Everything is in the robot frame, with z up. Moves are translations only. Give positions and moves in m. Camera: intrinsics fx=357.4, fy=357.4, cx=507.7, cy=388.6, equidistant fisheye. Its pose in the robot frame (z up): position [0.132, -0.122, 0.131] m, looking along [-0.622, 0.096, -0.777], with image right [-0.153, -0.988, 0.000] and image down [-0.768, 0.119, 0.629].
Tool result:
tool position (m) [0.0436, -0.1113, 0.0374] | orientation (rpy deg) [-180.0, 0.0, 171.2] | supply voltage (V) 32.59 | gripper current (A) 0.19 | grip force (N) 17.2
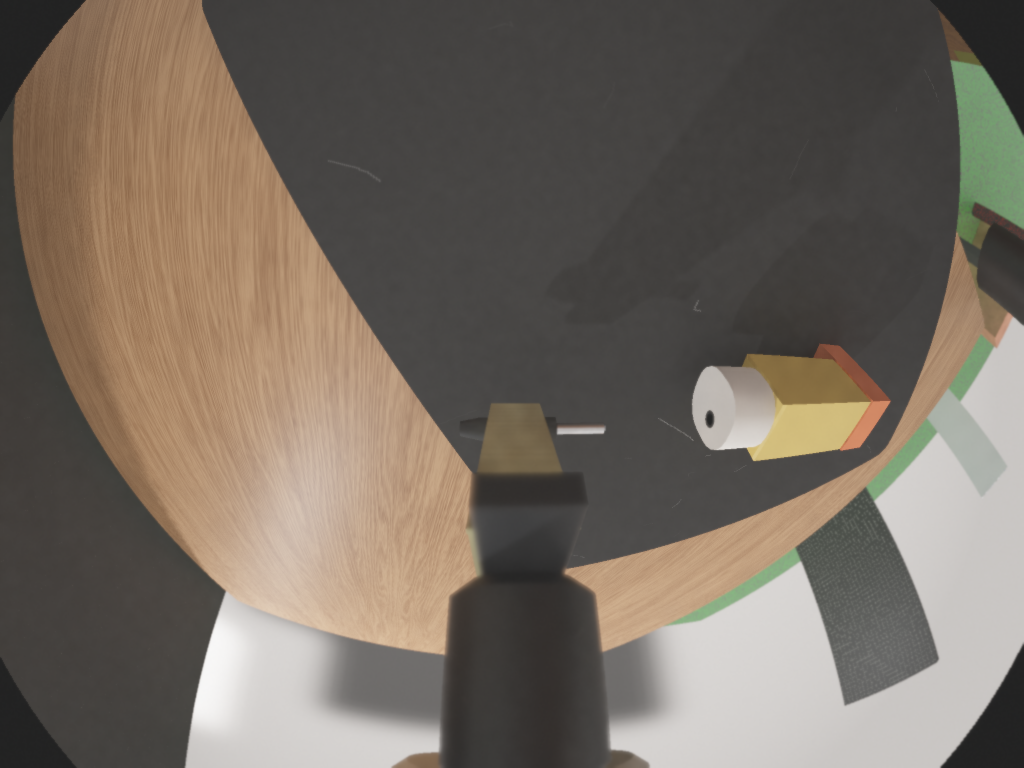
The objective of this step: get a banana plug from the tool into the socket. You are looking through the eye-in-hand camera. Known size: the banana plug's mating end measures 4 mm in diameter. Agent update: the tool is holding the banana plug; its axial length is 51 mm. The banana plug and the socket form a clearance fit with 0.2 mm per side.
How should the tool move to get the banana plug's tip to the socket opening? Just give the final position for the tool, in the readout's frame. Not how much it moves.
[0.0436, -0.1521, 0.0408]
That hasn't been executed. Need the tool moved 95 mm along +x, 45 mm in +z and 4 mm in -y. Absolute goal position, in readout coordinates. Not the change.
[0.1386, -0.1153, 0.0824]
